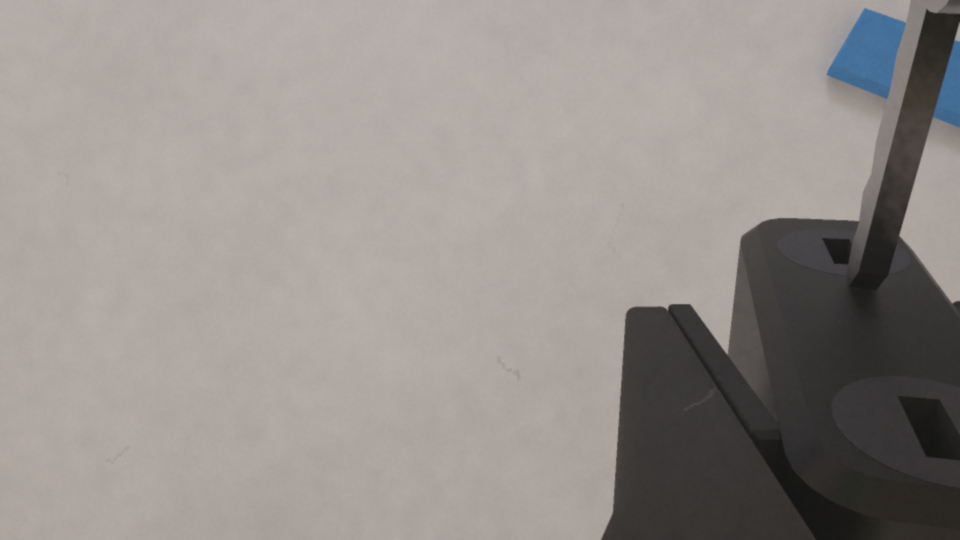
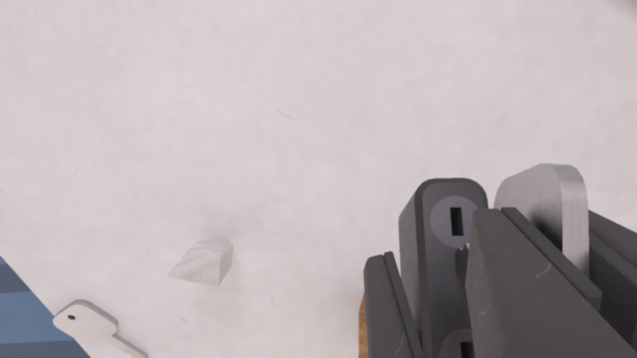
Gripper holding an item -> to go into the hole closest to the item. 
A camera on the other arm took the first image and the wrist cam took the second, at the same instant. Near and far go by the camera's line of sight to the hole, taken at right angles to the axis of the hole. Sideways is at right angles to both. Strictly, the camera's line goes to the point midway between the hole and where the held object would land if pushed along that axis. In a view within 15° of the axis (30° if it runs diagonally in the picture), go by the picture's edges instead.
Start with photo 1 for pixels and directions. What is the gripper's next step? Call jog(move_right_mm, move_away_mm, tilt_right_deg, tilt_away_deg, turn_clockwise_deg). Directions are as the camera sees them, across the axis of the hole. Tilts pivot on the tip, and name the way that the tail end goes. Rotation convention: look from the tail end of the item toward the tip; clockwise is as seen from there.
jog(-2.2, 8.1, -3, 6, -4)
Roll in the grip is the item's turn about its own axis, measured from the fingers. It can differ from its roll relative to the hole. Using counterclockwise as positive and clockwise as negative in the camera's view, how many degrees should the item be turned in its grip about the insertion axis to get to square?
+4.2°
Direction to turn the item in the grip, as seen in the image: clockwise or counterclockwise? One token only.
counterclockwise
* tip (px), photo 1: [861, 282]
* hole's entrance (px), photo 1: [842, 251]
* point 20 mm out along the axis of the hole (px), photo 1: [875, 55]
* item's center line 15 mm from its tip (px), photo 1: [900, 132]
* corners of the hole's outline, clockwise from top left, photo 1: [821, 238], [849, 239], [864, 265], [834, 264]
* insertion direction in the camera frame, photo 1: [0.04, 0.91, 0.41]
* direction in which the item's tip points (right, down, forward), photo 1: [0.04, 0.86, 0.51]
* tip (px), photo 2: [460, 256]
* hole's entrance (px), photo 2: [456, 221]
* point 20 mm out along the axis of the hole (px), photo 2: [481, 202]
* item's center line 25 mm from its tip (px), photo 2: [498, 255]
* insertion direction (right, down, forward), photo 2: [0.02, 0.27, 0.96]
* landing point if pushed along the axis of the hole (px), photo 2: [459, 256]
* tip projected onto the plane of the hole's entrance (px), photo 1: [860, 285]
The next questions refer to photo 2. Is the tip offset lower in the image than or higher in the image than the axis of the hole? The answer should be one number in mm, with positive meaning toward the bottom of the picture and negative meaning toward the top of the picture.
7
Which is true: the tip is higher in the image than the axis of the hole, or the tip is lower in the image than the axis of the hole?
lower
